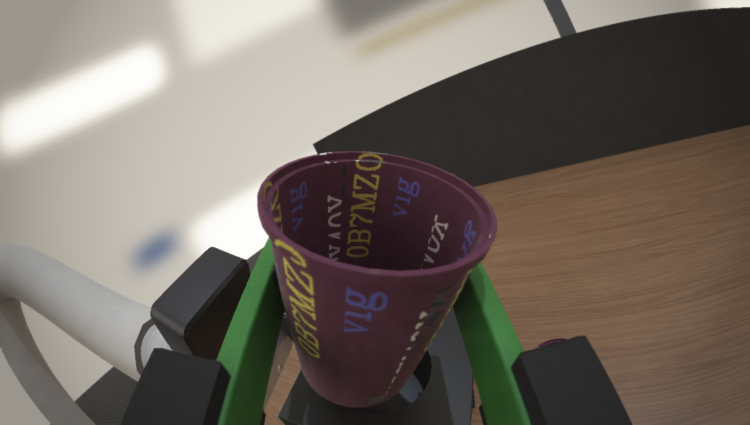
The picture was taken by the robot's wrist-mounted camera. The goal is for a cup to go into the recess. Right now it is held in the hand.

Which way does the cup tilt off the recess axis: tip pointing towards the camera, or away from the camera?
Away
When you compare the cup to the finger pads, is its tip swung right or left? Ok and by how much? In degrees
Left, 7 degrees
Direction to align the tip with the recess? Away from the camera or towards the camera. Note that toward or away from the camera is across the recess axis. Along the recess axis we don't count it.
Away
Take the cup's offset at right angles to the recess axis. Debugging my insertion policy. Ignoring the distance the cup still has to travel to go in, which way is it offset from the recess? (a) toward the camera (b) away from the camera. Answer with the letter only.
a
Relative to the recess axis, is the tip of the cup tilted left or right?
Left
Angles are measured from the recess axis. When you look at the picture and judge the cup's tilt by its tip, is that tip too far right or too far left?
The tip is too far left.
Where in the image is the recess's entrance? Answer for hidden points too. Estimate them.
(376, 363)
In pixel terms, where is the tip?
(356, 356)
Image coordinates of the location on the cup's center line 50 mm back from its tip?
(372, 248)
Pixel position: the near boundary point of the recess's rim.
(380, 413)
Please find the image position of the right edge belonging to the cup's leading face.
(410, 355)
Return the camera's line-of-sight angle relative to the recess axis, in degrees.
29 degrees
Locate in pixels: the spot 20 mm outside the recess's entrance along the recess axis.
(376, 336)
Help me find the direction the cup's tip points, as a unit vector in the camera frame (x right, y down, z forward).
[-0.12, 0.85, 0.51]
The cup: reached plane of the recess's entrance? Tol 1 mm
No
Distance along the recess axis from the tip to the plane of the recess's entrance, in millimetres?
12 mm
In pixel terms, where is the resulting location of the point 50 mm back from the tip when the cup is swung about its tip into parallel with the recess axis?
(345, 244)
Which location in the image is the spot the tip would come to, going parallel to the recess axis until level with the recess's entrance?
(358, 371)
